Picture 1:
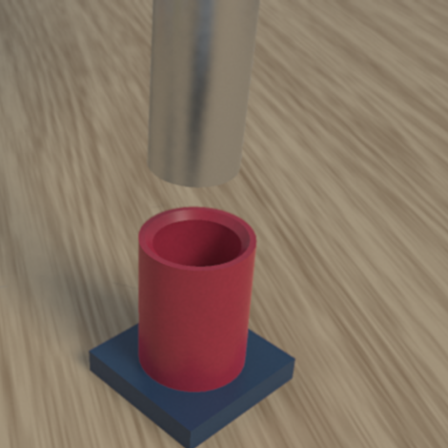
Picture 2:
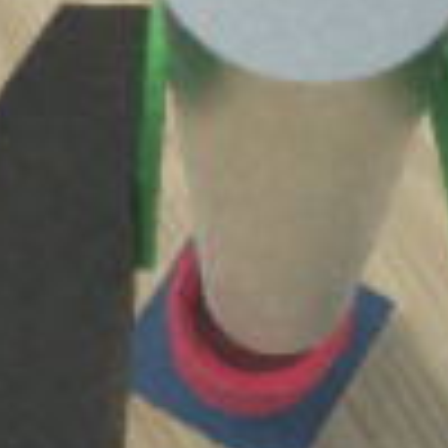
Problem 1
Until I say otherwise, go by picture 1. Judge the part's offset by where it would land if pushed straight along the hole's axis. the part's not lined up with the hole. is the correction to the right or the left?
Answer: to the right
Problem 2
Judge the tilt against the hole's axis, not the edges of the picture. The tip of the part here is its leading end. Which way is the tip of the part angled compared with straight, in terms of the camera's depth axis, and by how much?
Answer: Away from the camera, 2°
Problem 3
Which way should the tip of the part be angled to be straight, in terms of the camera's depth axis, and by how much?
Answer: Toward the camera, 2°
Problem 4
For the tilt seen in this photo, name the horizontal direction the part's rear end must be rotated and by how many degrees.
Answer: Left, 2°
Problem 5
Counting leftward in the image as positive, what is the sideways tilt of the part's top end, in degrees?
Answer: -2°
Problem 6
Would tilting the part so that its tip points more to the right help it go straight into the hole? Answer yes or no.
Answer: yes
